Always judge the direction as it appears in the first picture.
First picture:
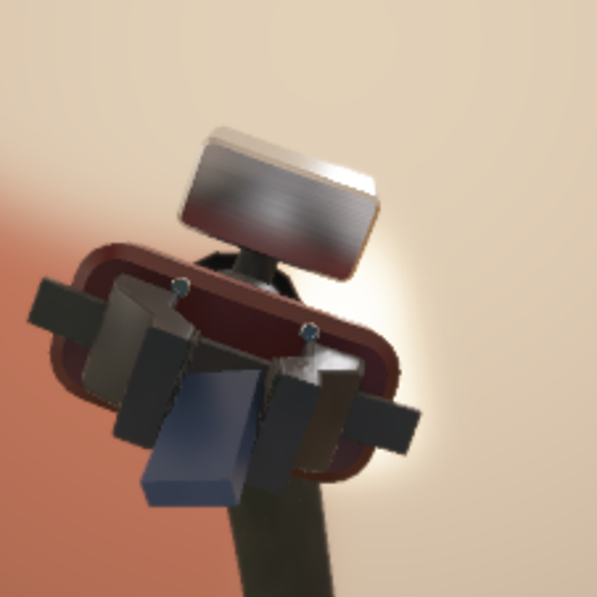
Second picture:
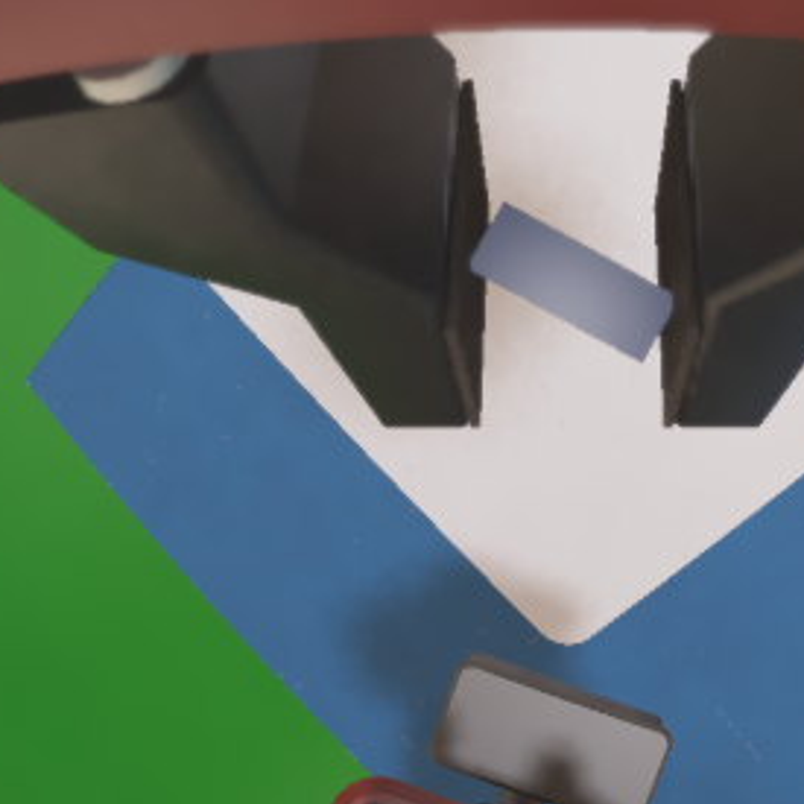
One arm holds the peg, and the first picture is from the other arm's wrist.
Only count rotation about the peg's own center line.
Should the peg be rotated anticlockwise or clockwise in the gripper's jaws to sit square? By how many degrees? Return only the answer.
29 deg clockwise
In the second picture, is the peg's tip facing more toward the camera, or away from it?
away
